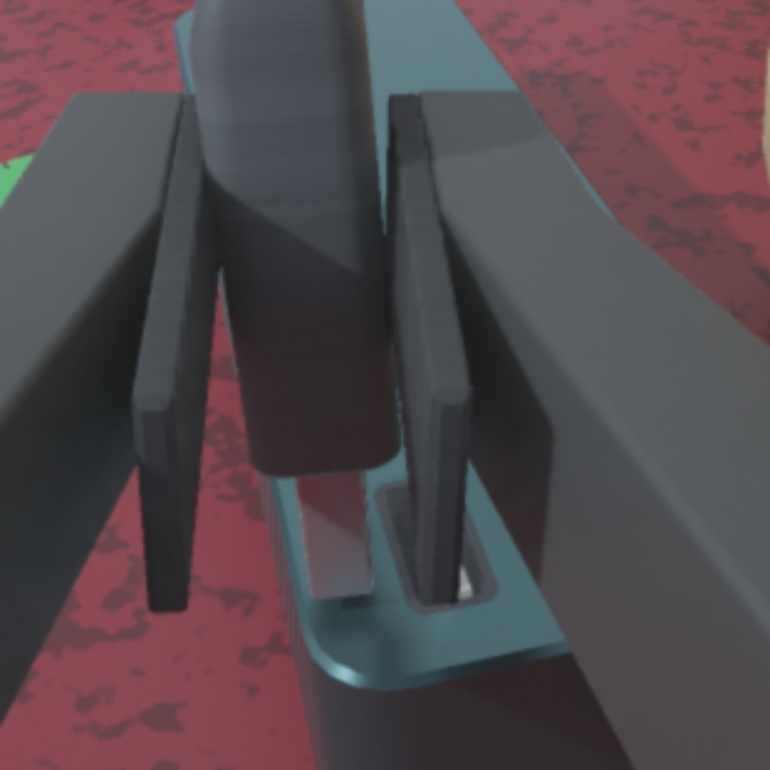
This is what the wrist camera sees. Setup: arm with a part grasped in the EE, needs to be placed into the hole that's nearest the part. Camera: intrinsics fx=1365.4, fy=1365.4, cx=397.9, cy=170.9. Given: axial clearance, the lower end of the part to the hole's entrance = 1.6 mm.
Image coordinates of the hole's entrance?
[433, 539]
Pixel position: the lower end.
[340, 539]
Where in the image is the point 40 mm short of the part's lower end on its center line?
[282, 34]
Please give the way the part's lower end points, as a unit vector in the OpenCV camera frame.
[0.07, 0.89, 0.45]
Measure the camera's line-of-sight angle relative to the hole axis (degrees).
47°
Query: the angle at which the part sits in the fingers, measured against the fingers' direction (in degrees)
91°
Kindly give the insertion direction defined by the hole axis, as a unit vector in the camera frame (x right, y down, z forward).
[0.07, 0.88, 0.47]
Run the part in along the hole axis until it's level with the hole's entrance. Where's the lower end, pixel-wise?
[342, 556]
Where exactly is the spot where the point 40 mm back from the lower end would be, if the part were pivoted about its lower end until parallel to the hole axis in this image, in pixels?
[283, 39]
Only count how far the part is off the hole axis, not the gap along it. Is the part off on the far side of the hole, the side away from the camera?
No
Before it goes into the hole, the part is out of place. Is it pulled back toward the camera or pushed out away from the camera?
Pulled back
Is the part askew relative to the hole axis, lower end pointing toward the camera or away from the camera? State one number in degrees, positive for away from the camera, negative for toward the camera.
-1
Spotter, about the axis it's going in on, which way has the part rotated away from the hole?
Clockwise
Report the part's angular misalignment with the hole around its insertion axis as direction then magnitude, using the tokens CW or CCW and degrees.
CW 9
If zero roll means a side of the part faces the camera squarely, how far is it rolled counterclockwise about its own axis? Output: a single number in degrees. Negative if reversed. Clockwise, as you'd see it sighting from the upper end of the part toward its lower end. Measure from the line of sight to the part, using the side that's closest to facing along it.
-3
